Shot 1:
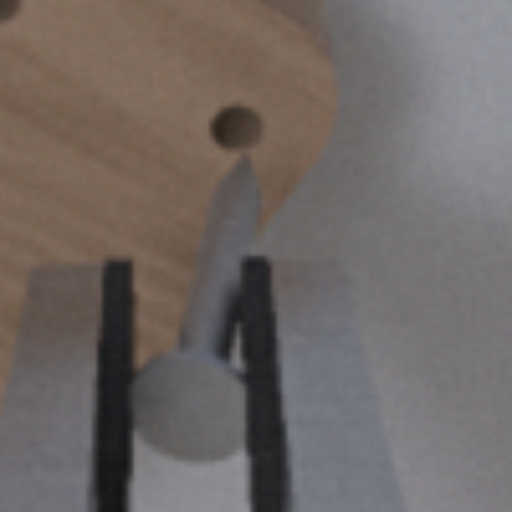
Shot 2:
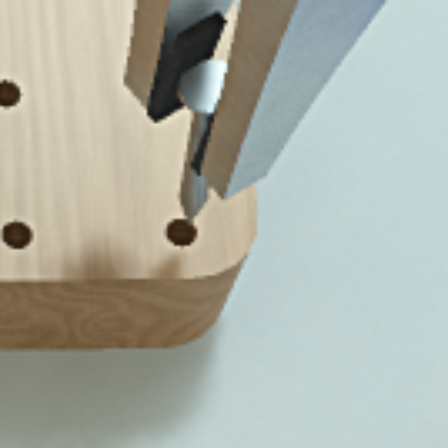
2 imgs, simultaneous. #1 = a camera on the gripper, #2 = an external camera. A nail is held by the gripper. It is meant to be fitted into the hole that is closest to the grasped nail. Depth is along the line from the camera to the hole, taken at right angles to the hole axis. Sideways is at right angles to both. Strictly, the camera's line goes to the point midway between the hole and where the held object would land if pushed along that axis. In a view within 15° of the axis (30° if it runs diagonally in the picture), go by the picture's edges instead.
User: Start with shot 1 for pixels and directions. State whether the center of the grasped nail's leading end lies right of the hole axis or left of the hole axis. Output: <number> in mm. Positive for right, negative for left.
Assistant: +1

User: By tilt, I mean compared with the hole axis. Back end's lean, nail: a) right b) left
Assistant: b

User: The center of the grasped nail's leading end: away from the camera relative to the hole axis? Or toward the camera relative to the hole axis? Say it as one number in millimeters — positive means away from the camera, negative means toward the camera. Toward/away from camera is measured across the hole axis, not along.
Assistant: 0

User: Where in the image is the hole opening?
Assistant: (236, 128)

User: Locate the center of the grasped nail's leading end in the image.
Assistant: (246, 156)

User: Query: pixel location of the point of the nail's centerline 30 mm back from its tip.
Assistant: (197, 382)

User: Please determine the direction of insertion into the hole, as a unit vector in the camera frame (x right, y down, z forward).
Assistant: [0.01, -0.41, 0.91]

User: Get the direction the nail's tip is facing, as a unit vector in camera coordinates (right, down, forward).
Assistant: [0.17, -0.41, 0.90]

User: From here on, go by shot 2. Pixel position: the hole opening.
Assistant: (181, 232)

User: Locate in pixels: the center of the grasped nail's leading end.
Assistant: (189, 222)

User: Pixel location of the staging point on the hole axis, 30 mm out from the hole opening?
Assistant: (222, 133)

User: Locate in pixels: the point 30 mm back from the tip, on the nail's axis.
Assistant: (210, 100)

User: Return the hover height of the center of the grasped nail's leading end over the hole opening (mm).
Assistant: 4 mm

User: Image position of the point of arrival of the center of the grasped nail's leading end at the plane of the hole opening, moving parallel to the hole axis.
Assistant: (183, 236)

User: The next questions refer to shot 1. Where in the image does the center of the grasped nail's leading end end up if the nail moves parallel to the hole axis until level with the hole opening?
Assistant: (244, 129)
